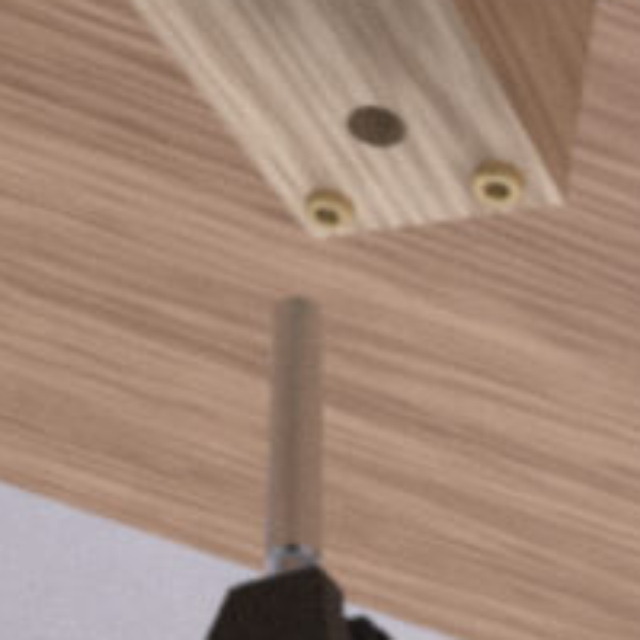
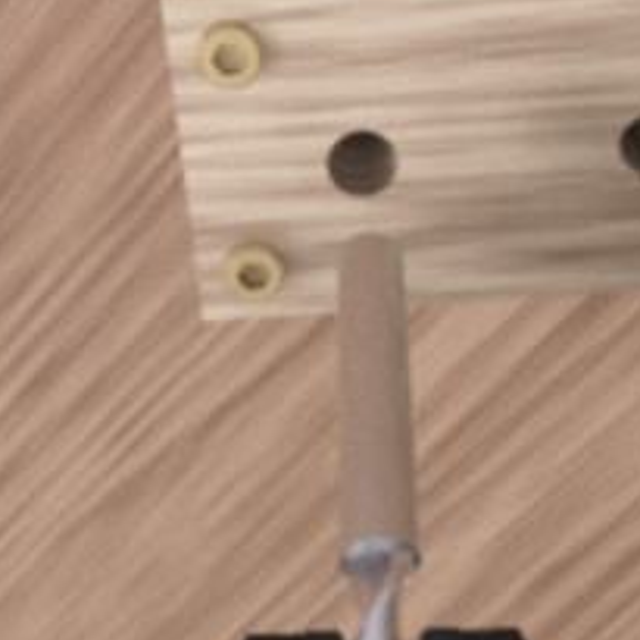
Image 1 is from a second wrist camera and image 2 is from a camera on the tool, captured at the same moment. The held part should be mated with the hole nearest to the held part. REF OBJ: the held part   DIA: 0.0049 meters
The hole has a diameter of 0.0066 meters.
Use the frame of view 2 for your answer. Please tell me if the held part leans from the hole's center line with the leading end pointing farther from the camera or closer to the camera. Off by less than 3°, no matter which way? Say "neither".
Closer
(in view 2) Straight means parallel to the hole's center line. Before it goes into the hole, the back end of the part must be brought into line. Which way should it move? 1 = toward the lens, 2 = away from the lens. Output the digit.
1
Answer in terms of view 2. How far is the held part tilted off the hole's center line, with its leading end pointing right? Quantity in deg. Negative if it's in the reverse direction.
2.0
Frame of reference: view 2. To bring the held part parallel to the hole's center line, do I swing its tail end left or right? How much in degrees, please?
Right, 2.0°
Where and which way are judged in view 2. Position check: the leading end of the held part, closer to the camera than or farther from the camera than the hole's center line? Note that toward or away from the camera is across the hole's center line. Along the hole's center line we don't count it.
Closer
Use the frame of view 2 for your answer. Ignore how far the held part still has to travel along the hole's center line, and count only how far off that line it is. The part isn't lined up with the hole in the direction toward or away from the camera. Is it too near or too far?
Too near
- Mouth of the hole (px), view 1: (376,127)
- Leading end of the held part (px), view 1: (297,308)
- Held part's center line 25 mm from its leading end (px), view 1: (294,539)
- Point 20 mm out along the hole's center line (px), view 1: (333,276)
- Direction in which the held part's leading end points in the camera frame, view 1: [0.00, -0.72, 0.69]
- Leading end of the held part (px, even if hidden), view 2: (369,253)
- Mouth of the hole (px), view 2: (362,164)
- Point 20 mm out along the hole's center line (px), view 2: (371,269)
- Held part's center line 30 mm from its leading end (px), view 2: (381,611)
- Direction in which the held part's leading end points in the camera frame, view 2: [-0.01, -0.66, 0.75]
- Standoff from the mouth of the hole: 23.5 mm
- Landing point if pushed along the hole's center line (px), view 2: (359,131)
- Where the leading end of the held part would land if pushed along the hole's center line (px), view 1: (349,132)
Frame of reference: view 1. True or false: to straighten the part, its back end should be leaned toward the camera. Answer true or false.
false
